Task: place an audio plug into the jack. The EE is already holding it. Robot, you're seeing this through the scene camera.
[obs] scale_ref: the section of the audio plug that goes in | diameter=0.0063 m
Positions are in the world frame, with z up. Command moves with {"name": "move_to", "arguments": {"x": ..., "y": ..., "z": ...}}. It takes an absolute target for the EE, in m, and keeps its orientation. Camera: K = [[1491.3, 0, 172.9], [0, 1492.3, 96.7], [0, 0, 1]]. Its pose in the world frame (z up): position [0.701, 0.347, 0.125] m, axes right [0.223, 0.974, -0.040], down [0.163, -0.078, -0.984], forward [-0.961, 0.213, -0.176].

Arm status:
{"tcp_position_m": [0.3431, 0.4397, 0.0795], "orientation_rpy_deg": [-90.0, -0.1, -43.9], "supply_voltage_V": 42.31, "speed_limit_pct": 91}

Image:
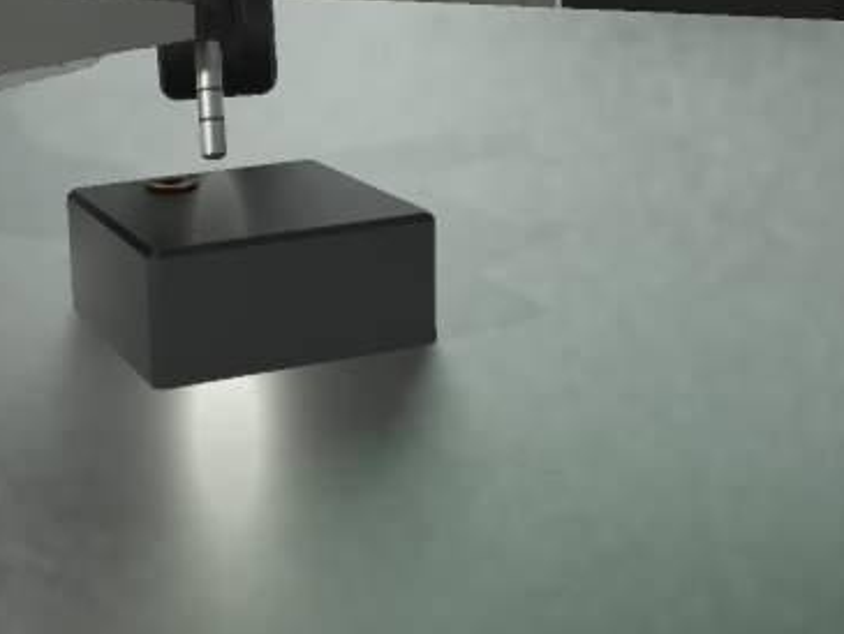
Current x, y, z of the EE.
[0.3431, 0.4397, 0.0795]

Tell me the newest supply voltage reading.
42.31 V
